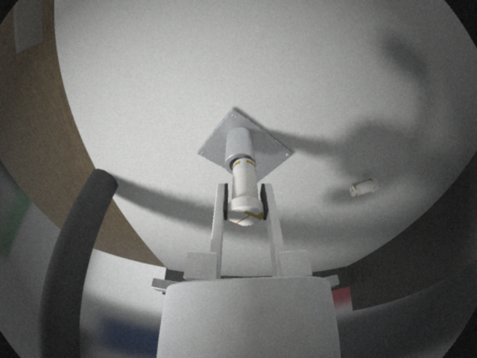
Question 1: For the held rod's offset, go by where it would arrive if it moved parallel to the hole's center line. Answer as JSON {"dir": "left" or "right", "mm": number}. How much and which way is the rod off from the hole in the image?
{"dir": "right", "mm": 3.4}

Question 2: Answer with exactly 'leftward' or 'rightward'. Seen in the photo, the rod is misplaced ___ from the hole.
rightward

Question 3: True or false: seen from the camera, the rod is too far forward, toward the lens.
True

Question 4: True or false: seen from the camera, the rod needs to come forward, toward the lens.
False
